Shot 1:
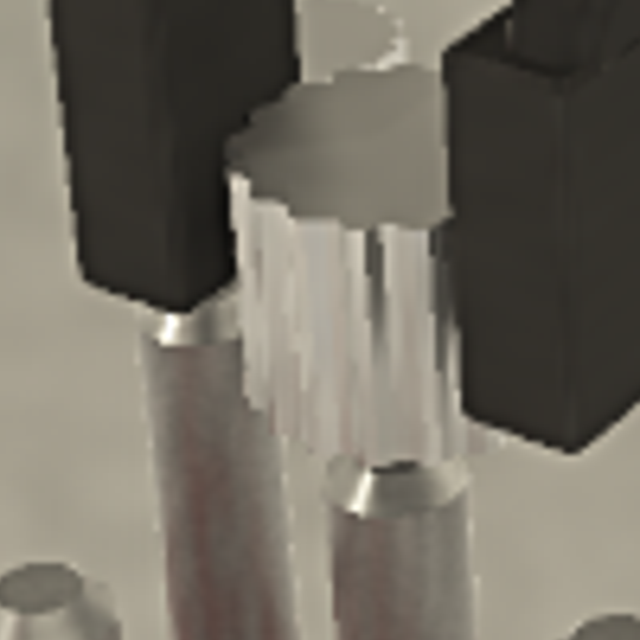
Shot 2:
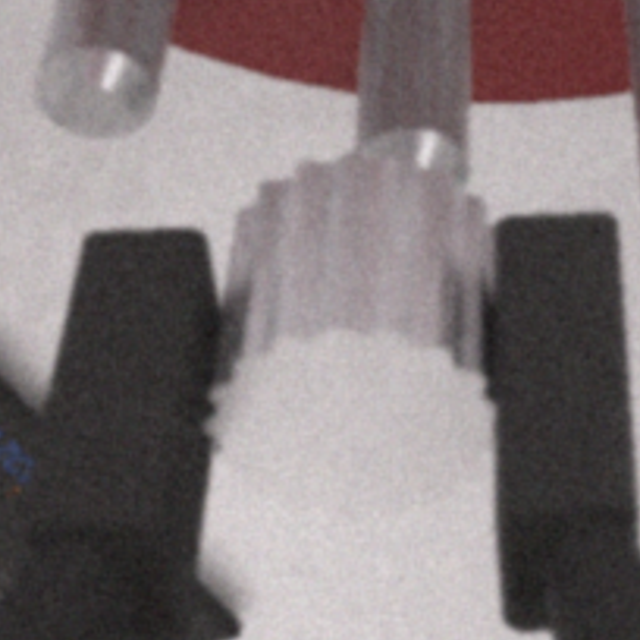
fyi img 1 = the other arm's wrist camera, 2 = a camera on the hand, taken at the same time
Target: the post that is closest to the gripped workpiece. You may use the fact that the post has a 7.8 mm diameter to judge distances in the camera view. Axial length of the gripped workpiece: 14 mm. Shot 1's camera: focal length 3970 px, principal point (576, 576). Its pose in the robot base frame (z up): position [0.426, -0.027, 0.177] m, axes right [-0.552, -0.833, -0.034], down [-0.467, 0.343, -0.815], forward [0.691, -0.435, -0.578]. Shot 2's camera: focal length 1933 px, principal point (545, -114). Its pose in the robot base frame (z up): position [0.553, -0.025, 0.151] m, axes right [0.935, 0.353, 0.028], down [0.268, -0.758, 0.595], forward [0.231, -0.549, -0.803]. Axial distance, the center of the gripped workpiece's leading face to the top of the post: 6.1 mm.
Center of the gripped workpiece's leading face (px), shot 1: (411, 376)
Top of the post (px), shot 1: (393, 450)
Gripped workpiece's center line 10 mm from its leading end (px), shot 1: (401, 208)
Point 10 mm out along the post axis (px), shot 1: (382, 289)
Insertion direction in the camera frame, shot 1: [0.03, 0.82, 0.58]
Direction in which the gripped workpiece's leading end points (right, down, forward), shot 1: [0.03, 0.81, 0.58]
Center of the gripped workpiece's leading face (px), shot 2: (367, 249)
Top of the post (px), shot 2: (410, 190)
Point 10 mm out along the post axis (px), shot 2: (405, 308)
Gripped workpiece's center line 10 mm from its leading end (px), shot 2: (358, 377)
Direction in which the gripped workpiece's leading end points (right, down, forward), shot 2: [-0.02, -0.60, 0.80]
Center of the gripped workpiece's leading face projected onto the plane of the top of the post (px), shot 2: (371, 178)
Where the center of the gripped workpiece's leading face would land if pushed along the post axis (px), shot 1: (418, 475)
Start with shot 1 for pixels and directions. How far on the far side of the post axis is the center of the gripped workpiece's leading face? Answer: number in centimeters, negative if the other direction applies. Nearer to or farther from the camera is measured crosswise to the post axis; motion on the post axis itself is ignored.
-0.2
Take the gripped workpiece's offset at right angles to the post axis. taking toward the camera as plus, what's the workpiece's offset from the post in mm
+2 mm
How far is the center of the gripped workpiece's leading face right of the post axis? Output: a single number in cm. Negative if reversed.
+0.1
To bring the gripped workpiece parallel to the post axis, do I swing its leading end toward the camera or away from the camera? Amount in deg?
0 deg
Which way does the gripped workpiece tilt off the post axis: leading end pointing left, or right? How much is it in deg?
0 deg
